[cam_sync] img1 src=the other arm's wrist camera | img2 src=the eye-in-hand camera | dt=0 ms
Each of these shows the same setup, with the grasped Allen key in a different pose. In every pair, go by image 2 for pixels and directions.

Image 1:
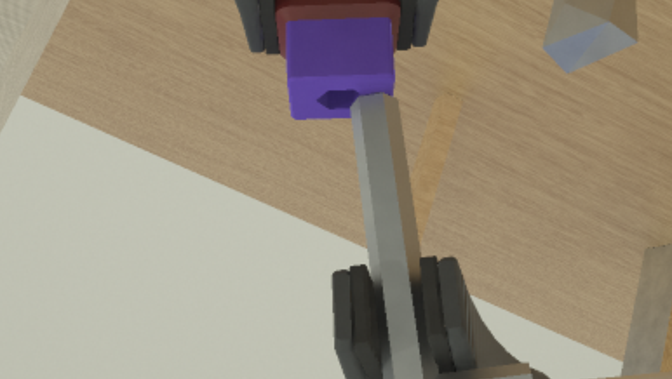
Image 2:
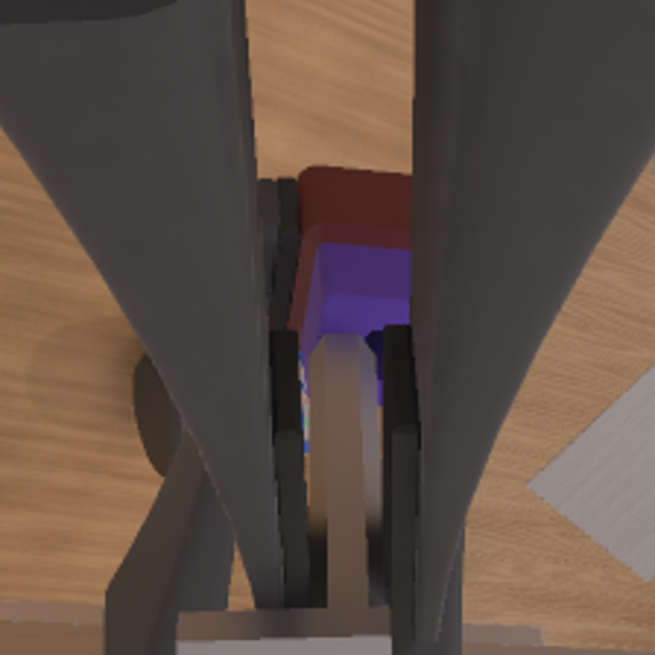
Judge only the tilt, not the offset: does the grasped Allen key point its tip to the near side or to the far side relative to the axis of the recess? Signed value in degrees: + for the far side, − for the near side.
2

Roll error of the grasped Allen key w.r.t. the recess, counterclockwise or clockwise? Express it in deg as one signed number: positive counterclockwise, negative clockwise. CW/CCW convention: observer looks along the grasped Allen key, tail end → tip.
11

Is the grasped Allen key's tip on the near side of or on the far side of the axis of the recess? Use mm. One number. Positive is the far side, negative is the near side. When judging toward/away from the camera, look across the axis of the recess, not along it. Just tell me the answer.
-1.3

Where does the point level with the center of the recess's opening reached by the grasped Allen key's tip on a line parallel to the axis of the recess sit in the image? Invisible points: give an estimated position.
(341, 352)

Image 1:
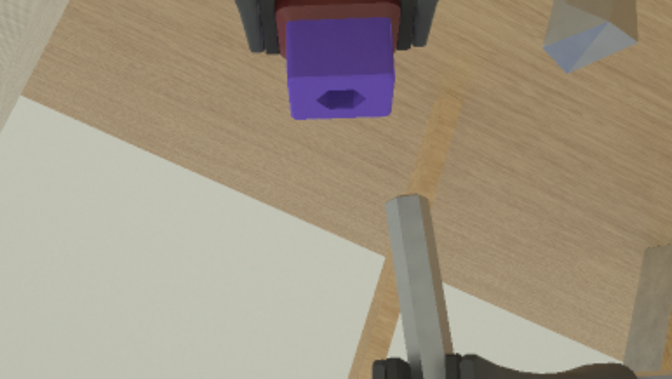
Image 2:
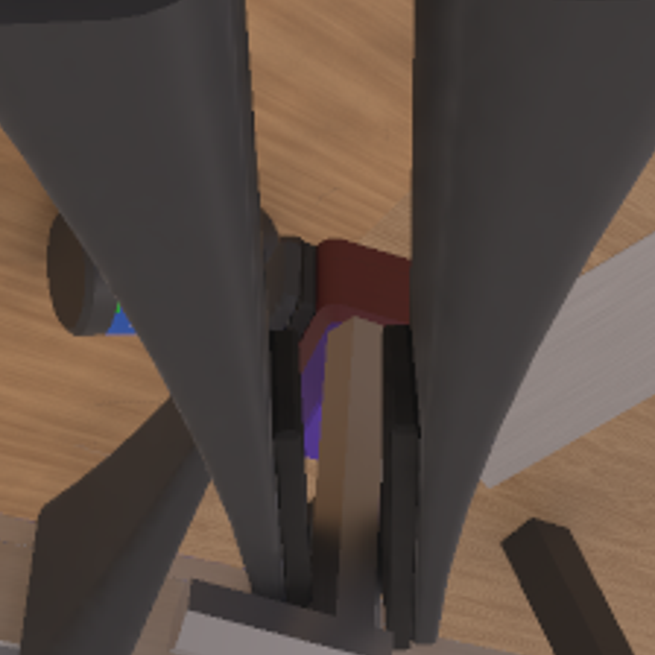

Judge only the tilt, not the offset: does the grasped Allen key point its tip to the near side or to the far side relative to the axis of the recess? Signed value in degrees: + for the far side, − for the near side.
5

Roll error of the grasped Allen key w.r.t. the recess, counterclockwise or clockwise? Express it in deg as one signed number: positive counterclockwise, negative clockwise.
2

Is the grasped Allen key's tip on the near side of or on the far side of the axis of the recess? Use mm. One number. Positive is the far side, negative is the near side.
-23.9

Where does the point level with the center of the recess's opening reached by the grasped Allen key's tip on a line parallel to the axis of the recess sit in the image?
(358, 286)

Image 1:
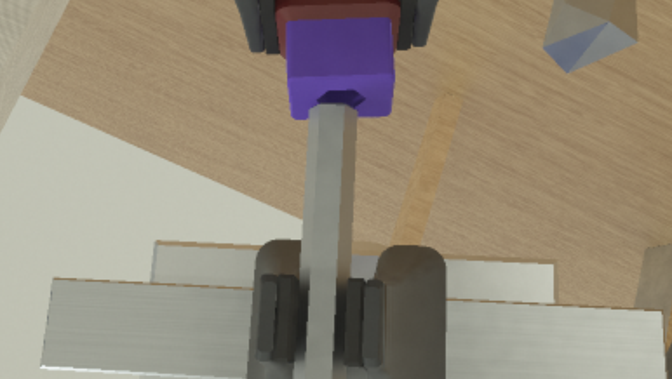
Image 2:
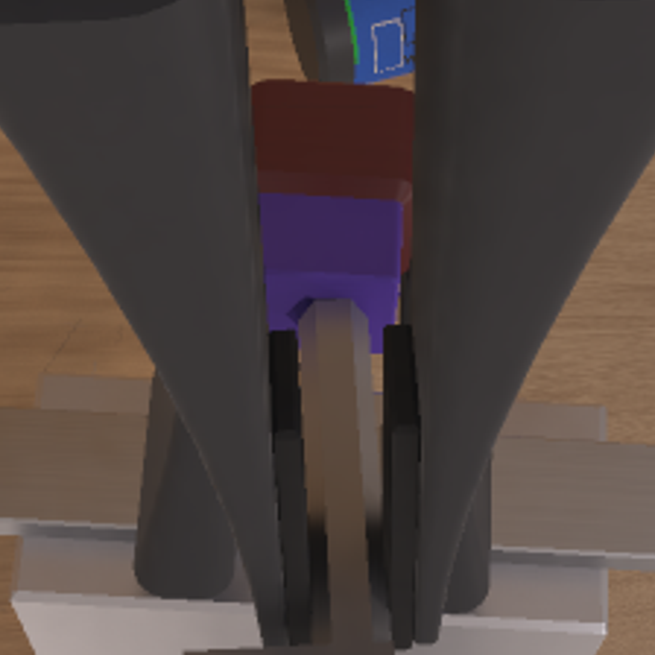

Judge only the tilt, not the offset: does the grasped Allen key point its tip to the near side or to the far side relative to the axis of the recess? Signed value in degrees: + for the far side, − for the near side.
9

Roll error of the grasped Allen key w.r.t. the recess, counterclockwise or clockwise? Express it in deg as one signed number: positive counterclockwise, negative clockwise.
3

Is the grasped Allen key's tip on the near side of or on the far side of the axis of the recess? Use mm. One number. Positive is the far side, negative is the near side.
-1.0

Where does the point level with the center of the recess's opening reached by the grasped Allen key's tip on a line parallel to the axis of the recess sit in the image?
(333, 310)
